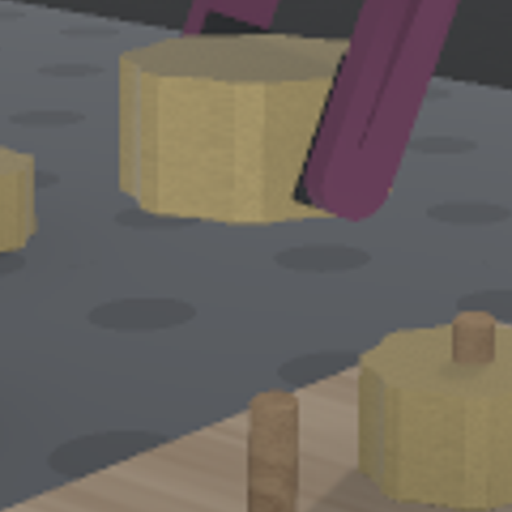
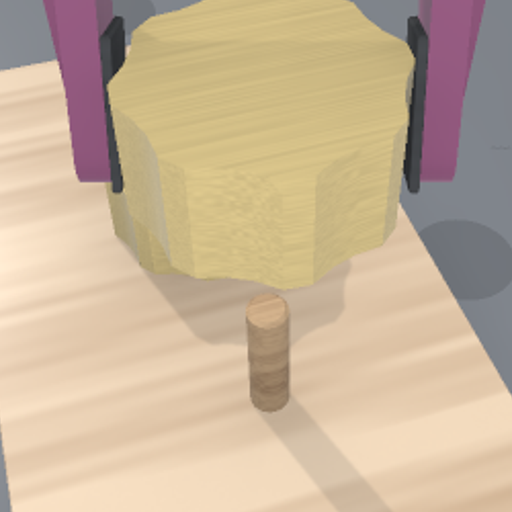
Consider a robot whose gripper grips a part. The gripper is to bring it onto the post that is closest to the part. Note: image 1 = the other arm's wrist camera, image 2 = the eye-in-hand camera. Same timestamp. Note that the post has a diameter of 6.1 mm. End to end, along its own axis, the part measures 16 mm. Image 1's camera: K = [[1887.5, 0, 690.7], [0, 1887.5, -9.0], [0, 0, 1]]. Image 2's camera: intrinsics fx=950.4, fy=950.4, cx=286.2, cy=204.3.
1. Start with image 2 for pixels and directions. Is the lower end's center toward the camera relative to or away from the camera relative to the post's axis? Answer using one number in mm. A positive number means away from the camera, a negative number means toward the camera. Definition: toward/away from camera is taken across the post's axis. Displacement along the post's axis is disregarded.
-2.9
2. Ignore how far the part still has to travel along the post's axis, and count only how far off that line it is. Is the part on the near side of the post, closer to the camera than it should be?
Yes
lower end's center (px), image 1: [257, 189]
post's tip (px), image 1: [274, 397]
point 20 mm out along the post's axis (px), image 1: [276, 241]
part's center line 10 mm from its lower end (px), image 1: [258, 108]
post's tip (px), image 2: [267, 307]
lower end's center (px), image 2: [266, 183]
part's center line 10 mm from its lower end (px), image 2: [264, 118]
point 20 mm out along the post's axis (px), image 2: [264, 207]
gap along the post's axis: 27.0 mm
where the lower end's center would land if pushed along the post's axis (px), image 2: [269, 324]
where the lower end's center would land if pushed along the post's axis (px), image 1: [254, 403]
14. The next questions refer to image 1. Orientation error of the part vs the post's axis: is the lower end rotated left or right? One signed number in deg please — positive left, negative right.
0
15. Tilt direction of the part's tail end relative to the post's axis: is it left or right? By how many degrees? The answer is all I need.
0°
